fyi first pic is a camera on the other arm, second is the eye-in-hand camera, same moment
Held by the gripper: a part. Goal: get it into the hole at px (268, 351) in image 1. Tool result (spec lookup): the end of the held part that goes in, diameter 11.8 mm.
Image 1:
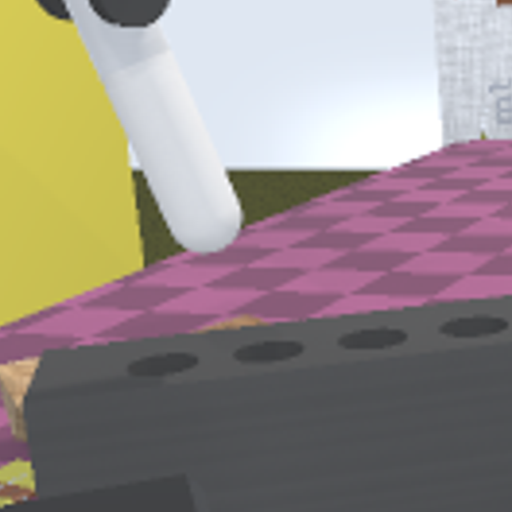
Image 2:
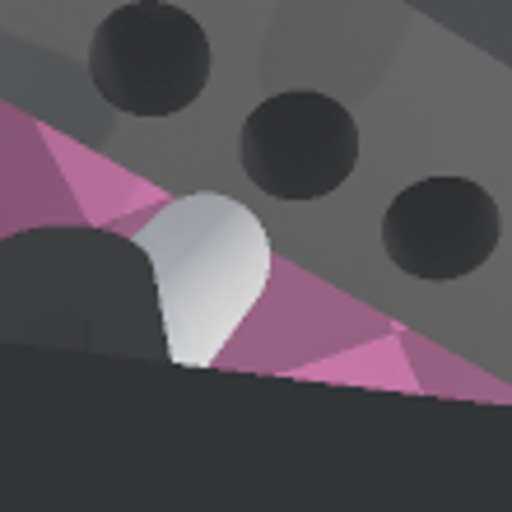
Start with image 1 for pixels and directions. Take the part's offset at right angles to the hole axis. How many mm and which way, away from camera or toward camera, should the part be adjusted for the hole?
4.7 mm away from the camera.
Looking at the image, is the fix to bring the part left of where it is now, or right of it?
The fix is to bring it right.
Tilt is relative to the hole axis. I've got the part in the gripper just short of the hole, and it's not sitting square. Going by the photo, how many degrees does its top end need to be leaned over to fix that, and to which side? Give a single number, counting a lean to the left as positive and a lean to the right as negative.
-17°
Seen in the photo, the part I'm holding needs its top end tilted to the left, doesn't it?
No
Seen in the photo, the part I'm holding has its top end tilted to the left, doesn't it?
Yes
